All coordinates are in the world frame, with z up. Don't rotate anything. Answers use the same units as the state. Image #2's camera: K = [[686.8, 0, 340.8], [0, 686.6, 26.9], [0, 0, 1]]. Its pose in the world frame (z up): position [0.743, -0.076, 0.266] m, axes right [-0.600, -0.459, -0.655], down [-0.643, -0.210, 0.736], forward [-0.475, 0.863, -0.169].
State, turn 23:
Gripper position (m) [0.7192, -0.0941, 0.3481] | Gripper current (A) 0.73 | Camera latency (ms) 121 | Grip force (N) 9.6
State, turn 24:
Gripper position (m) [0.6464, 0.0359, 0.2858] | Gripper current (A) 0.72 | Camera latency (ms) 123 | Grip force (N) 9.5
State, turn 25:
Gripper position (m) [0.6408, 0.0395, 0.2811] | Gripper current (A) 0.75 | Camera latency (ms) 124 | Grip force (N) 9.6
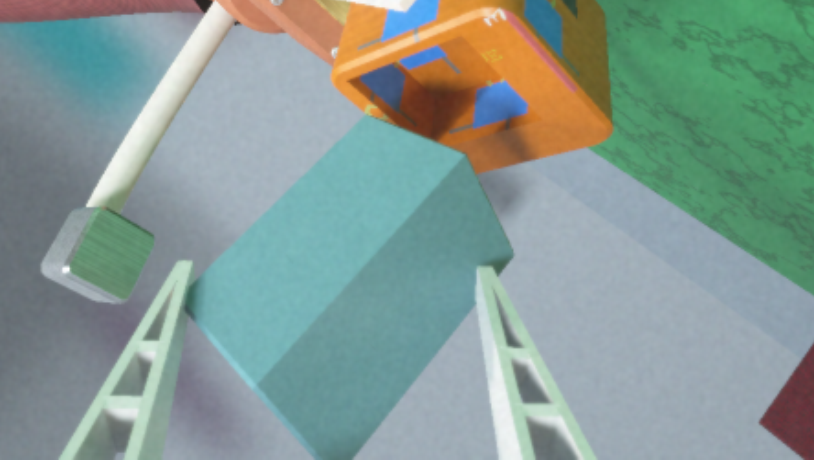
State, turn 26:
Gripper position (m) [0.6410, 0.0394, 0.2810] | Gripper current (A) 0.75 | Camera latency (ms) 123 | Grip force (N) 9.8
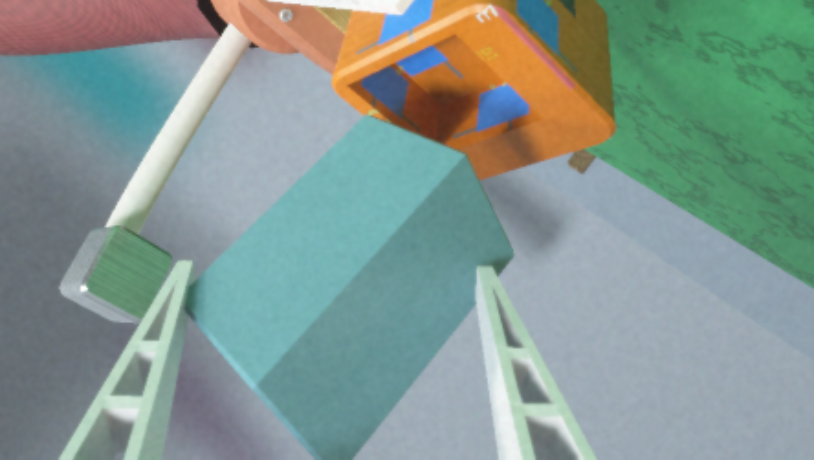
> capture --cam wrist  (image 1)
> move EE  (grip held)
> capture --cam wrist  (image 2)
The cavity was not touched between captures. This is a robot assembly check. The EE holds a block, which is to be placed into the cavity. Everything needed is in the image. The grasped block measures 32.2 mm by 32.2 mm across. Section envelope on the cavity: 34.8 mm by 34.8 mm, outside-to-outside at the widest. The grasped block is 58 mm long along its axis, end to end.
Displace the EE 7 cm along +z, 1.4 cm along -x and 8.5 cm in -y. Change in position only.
[-0.0140, -0.0850, 0.0700]

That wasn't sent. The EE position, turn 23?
[0.7192, -0.0941, 0.3481]

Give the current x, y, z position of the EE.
[0.6410, 0.0394, 0.2810]
